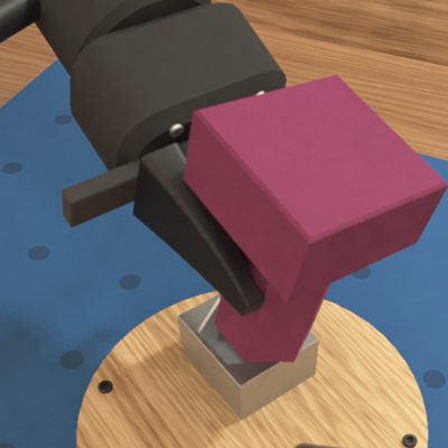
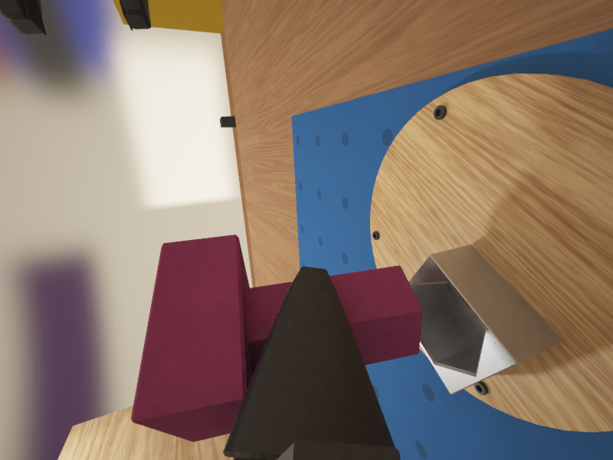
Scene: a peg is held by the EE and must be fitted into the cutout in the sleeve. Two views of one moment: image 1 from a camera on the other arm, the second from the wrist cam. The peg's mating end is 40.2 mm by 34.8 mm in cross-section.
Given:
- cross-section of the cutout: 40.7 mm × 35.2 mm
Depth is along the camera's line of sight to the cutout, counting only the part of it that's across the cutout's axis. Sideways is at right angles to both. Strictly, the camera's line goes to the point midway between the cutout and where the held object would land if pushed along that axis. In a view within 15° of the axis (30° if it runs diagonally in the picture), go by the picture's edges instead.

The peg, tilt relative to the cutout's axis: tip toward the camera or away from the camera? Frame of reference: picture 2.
toward
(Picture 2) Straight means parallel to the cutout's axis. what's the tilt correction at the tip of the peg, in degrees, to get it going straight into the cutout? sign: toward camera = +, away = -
-10°
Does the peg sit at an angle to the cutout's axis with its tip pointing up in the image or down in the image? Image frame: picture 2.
down
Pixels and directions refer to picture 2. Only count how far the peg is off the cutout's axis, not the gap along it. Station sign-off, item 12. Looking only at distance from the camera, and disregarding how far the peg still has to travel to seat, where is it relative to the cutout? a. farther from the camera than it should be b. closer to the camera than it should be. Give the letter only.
a
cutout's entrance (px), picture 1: (247,327)
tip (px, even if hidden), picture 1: (263,326)
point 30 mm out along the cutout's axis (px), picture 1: (246,278)
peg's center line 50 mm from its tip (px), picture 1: (292,242)
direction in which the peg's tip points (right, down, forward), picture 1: [-0.25, 0.57, 0.78]
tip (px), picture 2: (398,306)
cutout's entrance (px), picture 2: (440,325)
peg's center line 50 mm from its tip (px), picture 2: (285,326)
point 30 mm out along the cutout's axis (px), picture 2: (382,346)
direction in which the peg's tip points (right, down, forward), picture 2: [0.98, -0.12, 0.16]
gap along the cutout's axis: 13.8 mm
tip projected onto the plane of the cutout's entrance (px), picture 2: (423,298)
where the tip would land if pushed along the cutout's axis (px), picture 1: (263,347)
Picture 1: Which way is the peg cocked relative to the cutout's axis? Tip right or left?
left
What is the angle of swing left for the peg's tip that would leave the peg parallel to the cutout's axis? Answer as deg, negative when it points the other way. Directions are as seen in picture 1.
-11
